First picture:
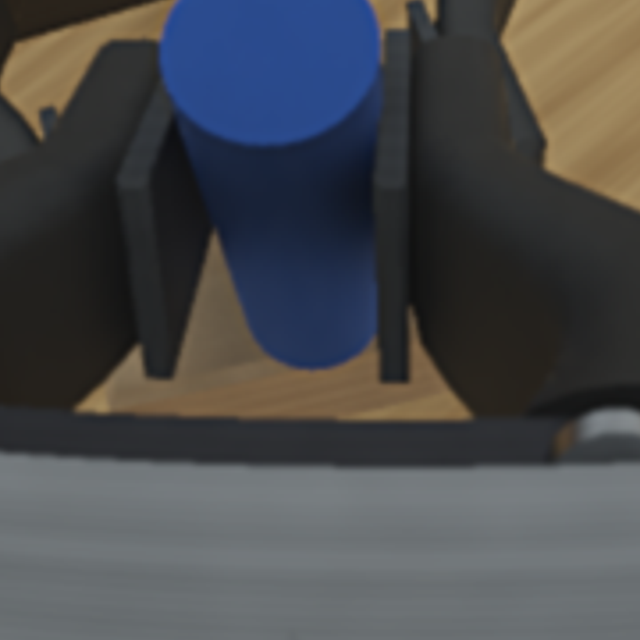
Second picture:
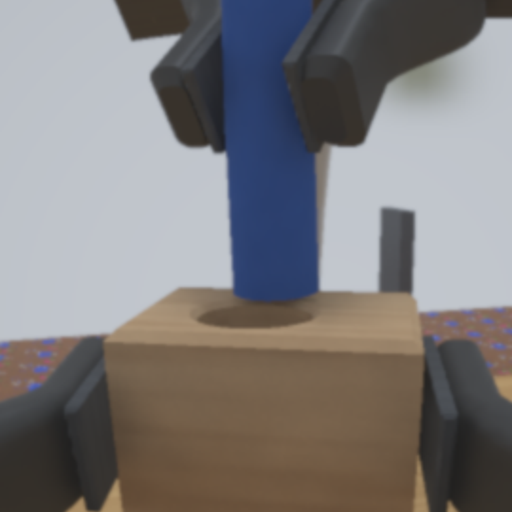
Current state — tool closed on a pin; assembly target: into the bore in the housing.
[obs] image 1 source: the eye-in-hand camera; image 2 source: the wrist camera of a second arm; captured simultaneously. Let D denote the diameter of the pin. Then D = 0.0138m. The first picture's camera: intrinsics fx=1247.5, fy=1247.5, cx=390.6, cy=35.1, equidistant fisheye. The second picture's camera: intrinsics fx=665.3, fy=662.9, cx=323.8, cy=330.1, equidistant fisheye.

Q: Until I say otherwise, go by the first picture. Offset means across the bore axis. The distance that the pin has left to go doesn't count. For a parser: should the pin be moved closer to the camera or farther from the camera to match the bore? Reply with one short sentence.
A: It should be moved farther from the camera.
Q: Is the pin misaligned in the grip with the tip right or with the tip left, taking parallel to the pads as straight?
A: left
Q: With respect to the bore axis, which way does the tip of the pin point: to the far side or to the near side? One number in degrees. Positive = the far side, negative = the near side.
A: -1
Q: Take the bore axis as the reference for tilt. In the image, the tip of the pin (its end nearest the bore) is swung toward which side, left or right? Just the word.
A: left
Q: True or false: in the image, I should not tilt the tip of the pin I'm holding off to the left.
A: True
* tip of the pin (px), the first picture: [313, 304]
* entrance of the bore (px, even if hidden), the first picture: [299, 198]
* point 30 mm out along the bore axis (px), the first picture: [267, 64]
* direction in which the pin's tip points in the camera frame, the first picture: [0.00, 0.51, 0.86]
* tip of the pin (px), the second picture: [276, 290]
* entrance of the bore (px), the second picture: [255, 311]
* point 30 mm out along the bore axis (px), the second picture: [253, 100]
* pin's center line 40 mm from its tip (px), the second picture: [267, 38]
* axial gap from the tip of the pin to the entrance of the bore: 0.7 mm
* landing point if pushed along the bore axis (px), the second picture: [276, 294]
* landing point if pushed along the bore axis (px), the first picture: [314, 306]
